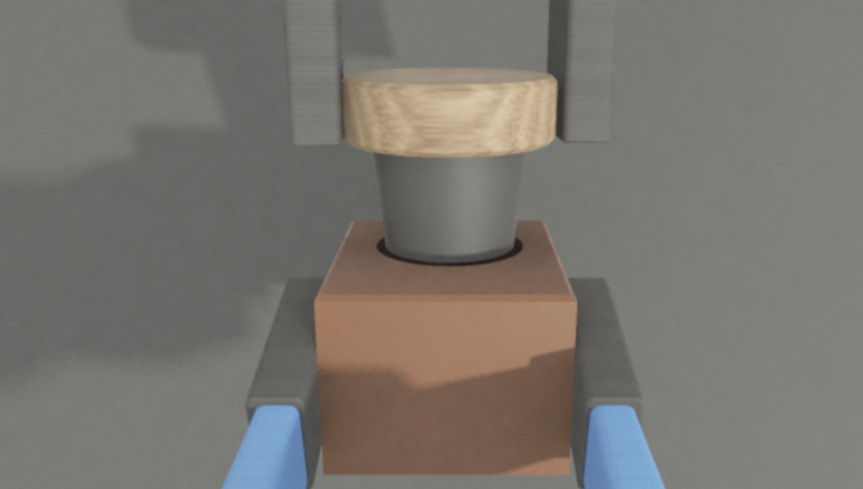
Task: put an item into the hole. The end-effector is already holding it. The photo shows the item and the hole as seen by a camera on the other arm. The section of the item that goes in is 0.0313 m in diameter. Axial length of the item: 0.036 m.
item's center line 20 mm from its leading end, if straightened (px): (449, 151)
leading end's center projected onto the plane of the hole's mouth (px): (449, 244)
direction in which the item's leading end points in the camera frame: [0.00, 0.96, 0.30]
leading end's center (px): (449, 243)
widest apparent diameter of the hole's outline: 147 px
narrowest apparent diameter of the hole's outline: 41 px
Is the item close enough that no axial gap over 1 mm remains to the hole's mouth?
yes
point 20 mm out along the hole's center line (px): (449, 152)
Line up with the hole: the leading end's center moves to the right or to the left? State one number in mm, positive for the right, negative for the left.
0.0
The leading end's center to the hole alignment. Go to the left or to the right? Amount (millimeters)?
0.0 mm
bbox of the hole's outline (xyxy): [376, 225, 523, 266]
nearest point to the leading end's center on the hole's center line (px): (450, 243)
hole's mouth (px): (450, 244)
